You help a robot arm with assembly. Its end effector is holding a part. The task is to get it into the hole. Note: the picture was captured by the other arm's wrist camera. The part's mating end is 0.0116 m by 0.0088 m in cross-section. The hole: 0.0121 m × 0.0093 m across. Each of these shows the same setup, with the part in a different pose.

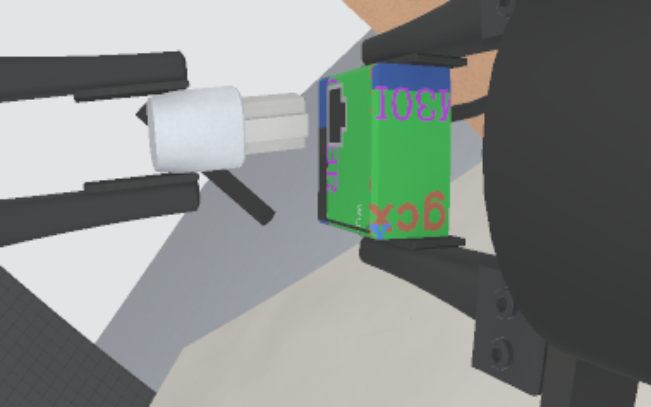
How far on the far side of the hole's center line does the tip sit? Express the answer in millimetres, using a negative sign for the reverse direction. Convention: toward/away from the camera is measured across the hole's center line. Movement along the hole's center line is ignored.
4.5
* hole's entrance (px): (335, 115)
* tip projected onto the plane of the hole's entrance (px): (327, 120)

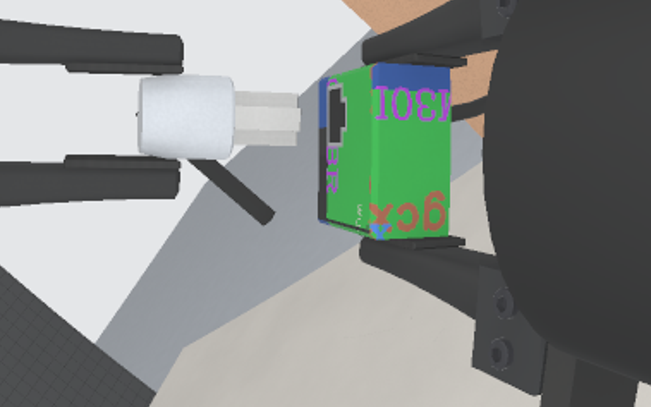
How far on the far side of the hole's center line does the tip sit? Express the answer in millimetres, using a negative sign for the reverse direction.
2.2
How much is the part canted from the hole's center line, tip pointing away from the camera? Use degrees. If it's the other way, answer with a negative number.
-1
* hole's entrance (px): (335, 115)
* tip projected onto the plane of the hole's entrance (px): (331, 120)

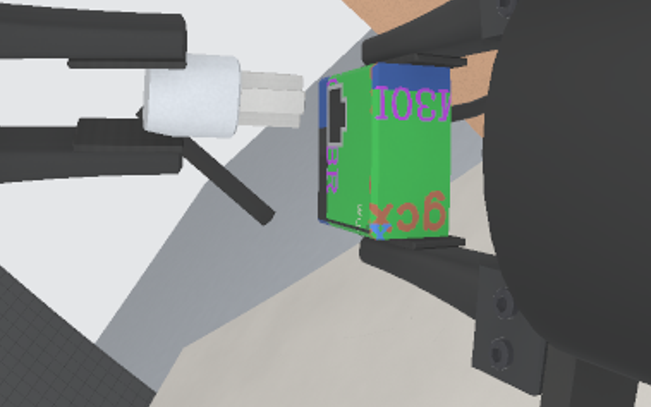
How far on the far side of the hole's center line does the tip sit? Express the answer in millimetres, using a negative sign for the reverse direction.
3.8
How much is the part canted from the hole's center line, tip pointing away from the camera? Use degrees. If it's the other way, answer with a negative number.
0
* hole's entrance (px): (335, 115)
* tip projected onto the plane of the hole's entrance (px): (329, 101)

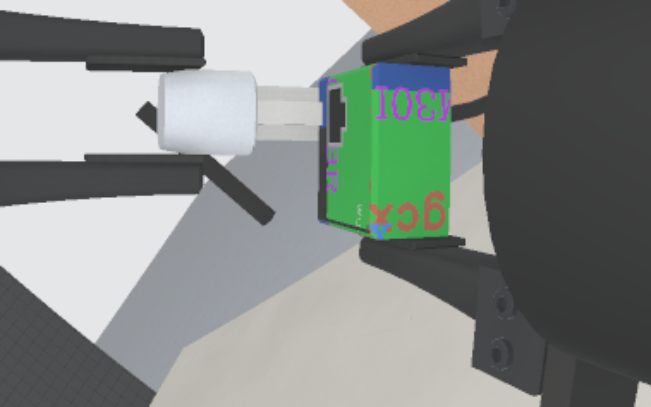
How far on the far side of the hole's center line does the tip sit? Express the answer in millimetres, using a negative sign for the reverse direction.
0.0
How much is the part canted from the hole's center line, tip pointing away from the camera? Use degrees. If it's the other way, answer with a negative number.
0
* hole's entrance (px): (335, 115)
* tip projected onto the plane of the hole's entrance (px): (335, 115)

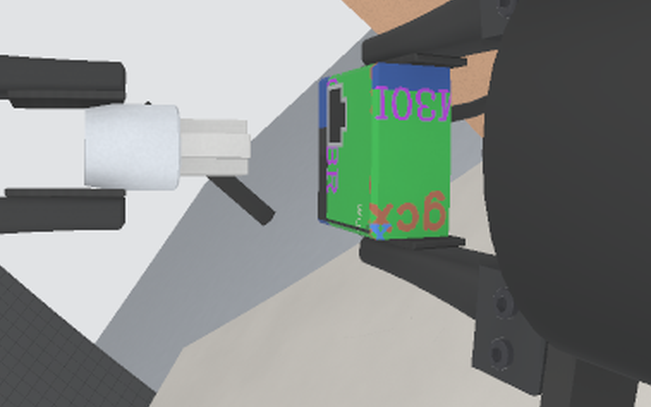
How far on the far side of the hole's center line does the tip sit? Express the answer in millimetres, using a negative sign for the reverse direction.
0.3
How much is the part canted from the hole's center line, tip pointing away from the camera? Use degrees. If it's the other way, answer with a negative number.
0
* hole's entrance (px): (335, 115)
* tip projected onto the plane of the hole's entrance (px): (334, 149)

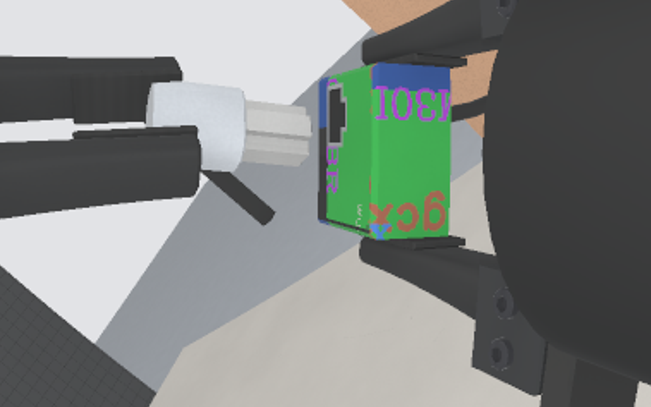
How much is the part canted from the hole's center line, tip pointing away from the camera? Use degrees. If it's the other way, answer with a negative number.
0
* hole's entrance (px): (335, 115)
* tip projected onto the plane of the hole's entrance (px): (334, 137)
